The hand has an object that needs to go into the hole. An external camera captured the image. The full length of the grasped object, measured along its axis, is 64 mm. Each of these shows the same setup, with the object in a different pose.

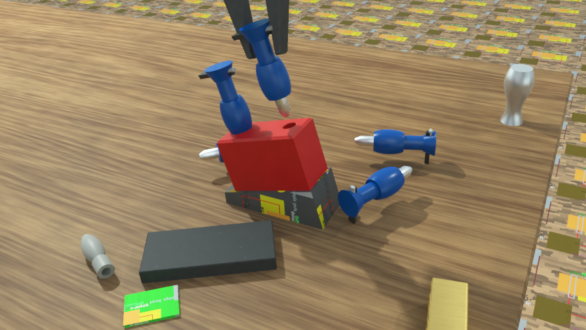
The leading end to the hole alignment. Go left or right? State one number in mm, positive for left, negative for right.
+0.3

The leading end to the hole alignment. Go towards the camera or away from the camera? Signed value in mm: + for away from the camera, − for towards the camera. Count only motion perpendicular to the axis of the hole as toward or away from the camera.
+1.5
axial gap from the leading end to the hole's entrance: 7.7 mm

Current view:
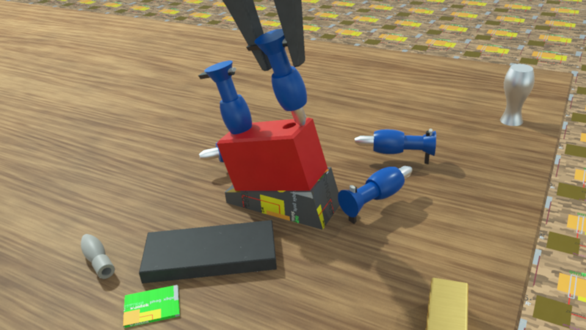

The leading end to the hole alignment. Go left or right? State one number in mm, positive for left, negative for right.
+8.7

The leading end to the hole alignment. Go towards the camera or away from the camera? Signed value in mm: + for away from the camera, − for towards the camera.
+6.4
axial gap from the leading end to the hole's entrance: 0.4 mm

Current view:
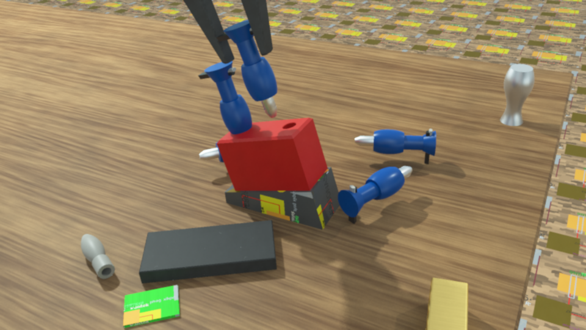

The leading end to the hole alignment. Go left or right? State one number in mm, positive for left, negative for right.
-8.2

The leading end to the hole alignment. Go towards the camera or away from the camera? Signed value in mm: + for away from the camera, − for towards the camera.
+1.6
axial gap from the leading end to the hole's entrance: 10.2 mm

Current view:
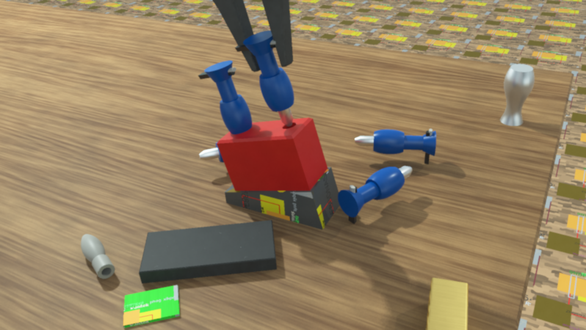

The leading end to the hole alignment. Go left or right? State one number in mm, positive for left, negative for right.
+0.1

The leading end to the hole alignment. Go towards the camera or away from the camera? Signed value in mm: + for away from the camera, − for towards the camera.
-0.1
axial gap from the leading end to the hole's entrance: 0.4 mm

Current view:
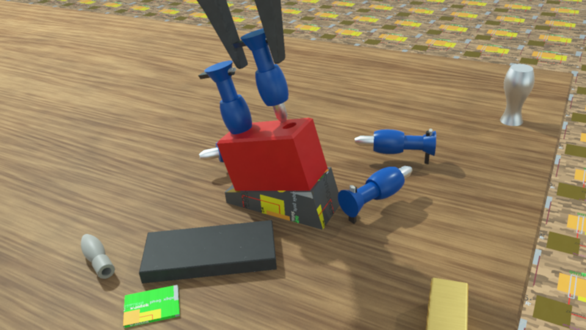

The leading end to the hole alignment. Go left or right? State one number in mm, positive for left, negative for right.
-2.8

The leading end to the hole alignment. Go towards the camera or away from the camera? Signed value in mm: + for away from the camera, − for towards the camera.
-11.3
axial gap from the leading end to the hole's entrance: 0.2 mm

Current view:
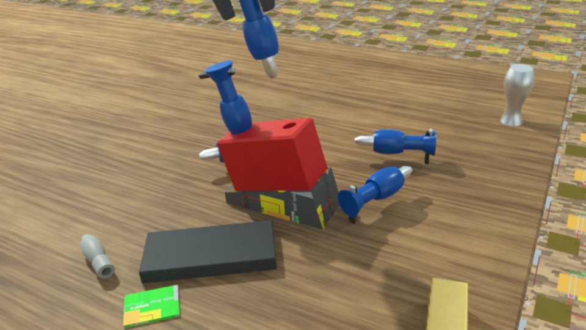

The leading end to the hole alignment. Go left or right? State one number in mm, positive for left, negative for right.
0.0

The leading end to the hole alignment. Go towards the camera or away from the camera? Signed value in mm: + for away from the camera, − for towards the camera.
0.0
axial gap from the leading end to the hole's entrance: 35.1 mm

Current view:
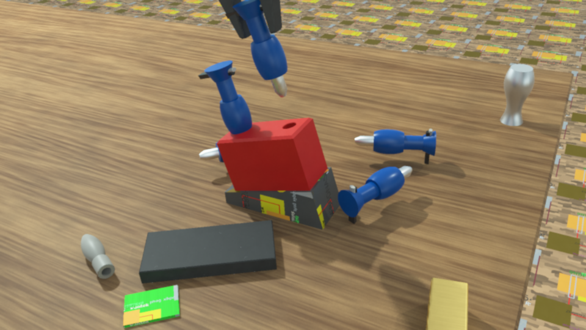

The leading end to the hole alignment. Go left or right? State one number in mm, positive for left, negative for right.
+2.3

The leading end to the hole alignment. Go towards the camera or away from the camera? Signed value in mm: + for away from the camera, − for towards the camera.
+4.4
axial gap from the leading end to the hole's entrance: 22.4 mm

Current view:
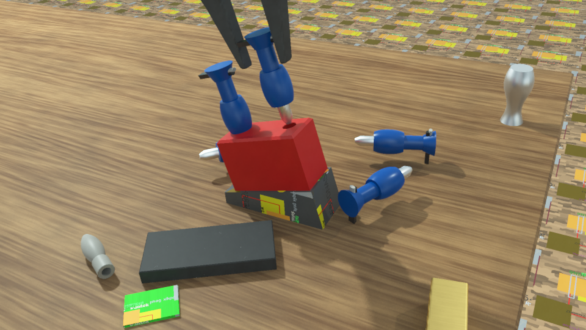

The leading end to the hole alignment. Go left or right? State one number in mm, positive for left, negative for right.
+0.2

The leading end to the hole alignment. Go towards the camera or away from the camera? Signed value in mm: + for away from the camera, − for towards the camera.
-0.2
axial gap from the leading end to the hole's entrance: 1.8 mm
